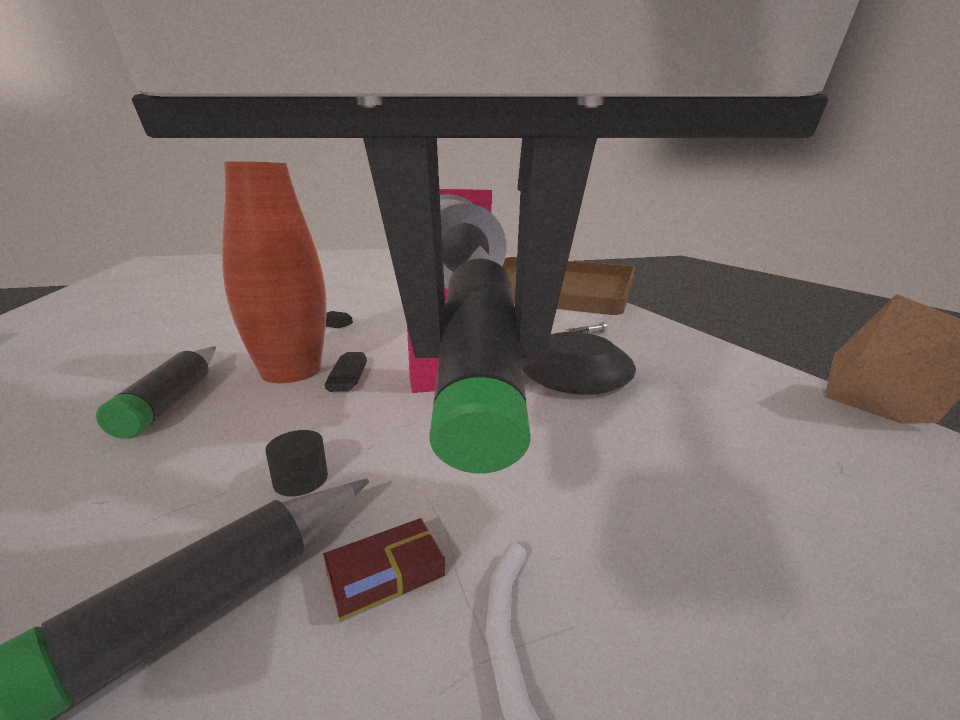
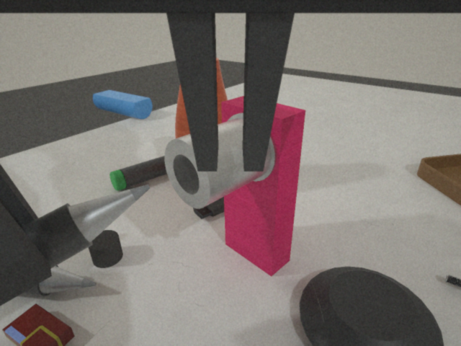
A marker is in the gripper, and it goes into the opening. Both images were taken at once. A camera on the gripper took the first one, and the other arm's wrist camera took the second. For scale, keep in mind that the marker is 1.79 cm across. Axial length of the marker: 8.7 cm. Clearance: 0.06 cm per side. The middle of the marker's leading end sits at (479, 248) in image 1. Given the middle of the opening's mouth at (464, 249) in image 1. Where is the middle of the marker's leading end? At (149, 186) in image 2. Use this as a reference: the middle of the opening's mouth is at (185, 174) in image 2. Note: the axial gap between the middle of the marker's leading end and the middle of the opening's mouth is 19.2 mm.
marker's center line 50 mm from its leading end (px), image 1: (479, 329)
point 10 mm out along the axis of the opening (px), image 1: (469, 253)
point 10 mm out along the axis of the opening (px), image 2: (166, 182)
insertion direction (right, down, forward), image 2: [0.72, -0.34, 0.61]
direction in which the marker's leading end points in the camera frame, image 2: [0.82, -0.48, 0.32]
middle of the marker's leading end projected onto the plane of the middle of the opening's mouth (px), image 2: (187, 170)
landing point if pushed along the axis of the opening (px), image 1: (469, 241)
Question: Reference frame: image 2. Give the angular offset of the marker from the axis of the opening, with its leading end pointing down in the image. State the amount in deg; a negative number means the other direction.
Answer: -6
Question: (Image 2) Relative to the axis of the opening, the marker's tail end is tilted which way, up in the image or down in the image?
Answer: down
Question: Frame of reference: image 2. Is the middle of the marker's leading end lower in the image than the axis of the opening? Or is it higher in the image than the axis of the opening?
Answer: higher
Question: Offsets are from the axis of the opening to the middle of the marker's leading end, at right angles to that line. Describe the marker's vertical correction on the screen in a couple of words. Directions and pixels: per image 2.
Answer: Move it down
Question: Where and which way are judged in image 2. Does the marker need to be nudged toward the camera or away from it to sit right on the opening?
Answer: Away from it
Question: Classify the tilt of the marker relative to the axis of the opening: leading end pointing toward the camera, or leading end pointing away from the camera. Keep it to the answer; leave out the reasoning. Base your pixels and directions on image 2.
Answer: toward
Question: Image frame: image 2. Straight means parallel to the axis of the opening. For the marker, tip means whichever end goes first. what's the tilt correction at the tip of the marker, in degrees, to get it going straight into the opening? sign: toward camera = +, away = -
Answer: -18°
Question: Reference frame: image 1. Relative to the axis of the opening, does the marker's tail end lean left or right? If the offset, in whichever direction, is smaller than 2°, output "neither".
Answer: left
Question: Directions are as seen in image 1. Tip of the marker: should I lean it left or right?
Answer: Left.
